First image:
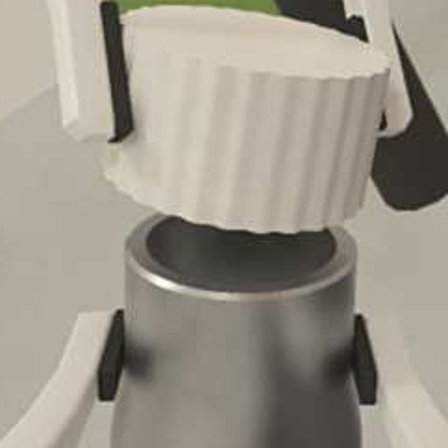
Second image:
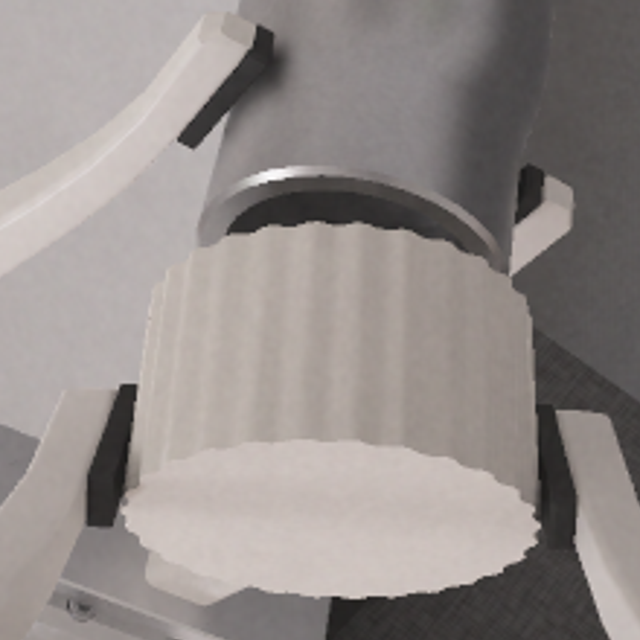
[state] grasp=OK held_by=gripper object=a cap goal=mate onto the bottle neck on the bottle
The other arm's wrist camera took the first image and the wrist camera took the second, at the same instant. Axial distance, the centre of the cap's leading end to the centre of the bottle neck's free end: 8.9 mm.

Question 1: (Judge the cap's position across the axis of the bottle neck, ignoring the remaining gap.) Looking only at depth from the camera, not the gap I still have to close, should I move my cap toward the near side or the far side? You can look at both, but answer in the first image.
Toward the near side.

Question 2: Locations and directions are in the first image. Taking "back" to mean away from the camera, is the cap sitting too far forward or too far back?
too far back

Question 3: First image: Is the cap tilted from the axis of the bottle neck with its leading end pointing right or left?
Left

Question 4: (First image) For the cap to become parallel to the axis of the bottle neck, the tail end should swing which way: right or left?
Left
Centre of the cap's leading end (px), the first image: (233, 175)
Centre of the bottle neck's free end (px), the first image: (241, 240)
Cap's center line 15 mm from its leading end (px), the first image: (249, 79)
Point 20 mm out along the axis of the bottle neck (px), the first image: (244, 110)
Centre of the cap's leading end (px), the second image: (340, 323)
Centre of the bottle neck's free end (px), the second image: (349, 270)
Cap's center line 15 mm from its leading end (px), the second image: (333, 464)
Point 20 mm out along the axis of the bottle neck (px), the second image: (318, 437)
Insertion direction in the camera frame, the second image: [0.15, -0.72, 0.68]
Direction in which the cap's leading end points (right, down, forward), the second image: [0.04, -0.77, 0.64]
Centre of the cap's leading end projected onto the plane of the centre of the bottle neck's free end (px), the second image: (353, 252)
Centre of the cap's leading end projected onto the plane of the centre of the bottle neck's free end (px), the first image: (232, 231)

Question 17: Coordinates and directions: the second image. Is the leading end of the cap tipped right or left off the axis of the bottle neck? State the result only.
Left

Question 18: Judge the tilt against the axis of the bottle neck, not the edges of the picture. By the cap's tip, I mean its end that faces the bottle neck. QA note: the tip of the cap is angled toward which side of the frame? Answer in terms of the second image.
Left
